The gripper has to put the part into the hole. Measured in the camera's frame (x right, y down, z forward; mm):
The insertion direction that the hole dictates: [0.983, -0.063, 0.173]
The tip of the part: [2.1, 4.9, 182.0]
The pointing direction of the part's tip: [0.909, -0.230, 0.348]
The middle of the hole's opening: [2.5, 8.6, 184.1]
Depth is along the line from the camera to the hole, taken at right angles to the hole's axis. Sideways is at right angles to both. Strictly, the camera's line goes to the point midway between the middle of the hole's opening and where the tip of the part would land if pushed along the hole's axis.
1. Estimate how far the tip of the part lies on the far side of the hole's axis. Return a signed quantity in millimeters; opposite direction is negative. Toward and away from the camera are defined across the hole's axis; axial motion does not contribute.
-2.1
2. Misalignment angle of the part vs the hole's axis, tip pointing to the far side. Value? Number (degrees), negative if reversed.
10.4
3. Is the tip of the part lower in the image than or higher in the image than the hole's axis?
higher
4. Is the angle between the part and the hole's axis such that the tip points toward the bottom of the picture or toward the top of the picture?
up
